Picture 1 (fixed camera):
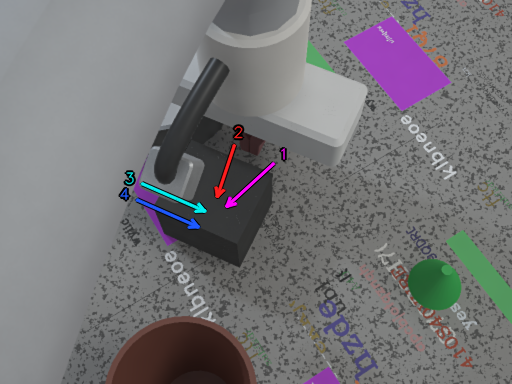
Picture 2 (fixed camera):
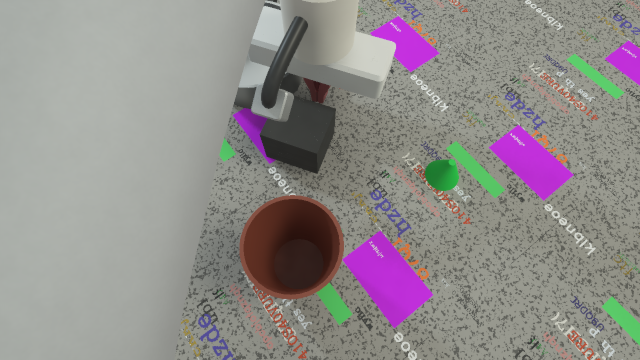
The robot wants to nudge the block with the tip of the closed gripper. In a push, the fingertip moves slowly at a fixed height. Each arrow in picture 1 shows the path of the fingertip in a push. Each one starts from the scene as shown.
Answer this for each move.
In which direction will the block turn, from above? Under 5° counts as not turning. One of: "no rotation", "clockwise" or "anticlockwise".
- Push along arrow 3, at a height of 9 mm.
no rotation
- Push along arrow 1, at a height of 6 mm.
no rotation
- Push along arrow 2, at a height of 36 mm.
no rotation
